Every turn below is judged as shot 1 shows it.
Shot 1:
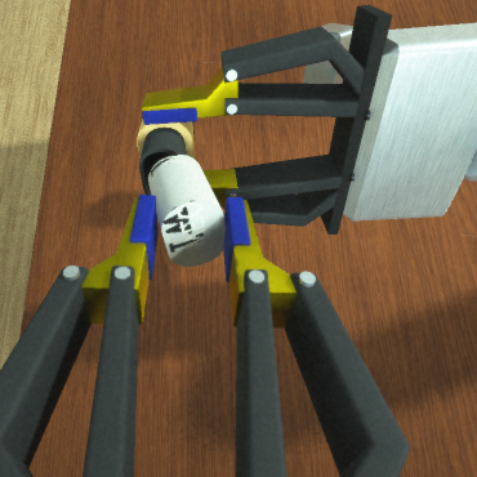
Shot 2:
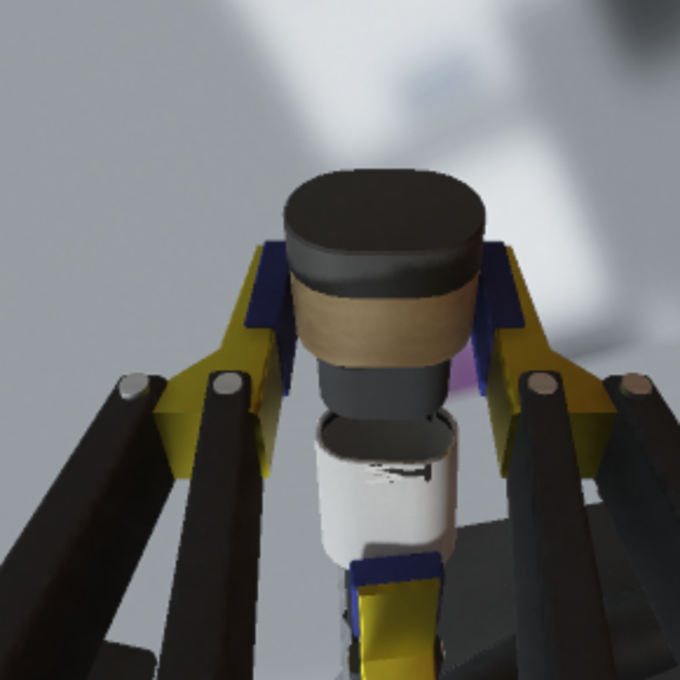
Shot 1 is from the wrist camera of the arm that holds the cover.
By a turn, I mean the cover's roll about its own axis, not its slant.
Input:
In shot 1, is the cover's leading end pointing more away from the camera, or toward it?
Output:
Away
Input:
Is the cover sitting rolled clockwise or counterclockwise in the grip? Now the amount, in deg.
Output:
10° counterclockwise
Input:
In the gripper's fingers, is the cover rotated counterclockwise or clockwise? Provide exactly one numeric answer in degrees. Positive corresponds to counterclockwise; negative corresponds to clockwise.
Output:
10
